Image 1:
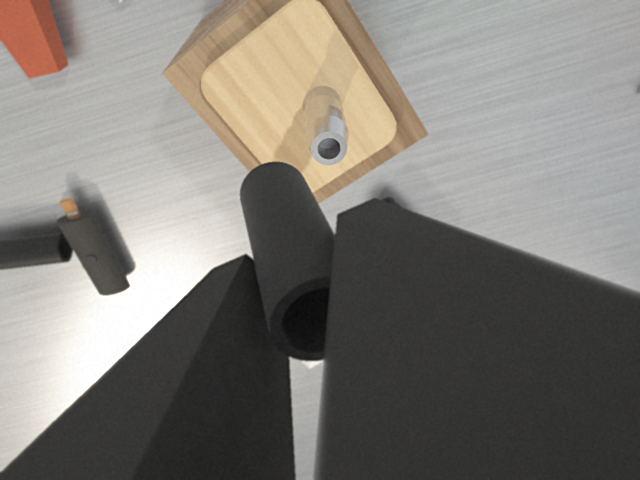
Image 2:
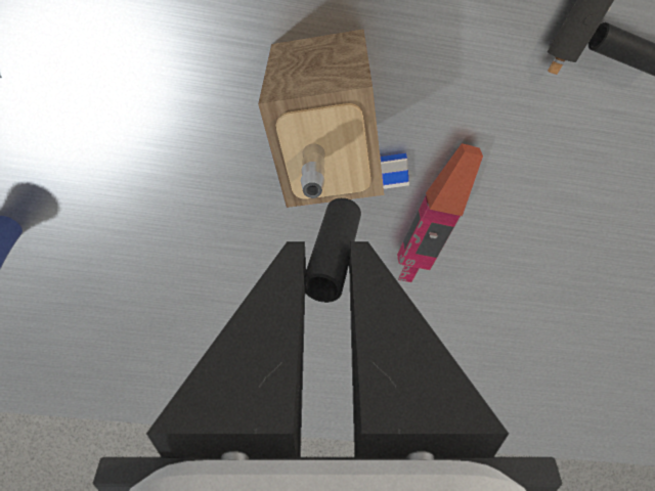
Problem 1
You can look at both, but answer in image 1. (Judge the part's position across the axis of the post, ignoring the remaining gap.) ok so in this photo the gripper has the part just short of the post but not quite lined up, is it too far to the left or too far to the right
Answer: too far to the left
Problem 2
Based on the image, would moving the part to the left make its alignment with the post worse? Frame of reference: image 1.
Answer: Yes
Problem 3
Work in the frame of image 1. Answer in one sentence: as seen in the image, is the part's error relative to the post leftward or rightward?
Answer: Its error is leftward.
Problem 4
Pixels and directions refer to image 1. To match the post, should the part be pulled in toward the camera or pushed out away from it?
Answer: Pulled in
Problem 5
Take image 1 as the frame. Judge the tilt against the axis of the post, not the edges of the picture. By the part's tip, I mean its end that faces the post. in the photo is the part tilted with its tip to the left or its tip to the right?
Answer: left
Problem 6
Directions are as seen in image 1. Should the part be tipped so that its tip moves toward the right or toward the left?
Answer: Its tip should move toward the right.
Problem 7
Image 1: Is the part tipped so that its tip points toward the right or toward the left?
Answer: Its tip points toward the left.
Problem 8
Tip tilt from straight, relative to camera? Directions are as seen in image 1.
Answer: 5° away from the camera.
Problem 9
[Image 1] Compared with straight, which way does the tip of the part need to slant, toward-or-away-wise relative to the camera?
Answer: Toward the camera
